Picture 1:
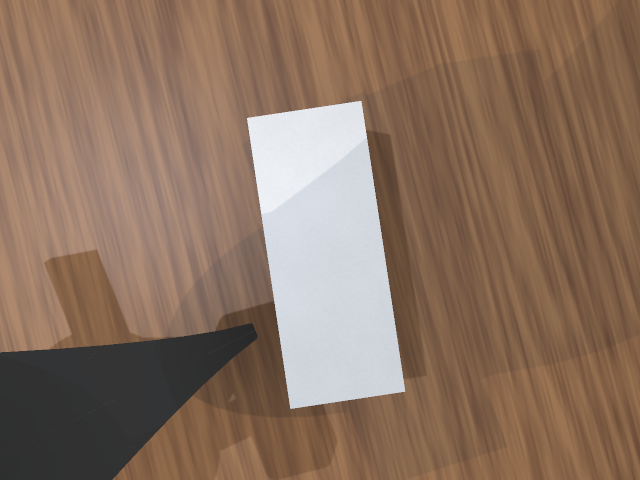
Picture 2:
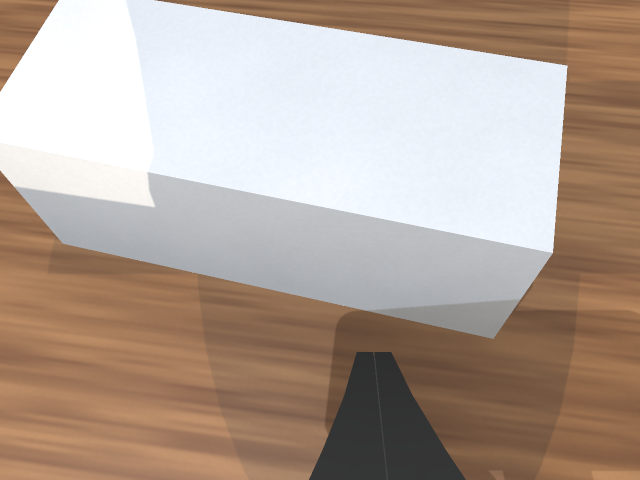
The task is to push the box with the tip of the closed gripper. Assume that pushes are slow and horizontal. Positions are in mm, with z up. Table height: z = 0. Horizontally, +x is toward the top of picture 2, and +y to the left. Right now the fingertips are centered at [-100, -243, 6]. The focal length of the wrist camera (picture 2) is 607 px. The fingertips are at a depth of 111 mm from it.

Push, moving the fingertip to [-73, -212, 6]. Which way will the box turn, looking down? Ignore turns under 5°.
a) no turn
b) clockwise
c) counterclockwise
b
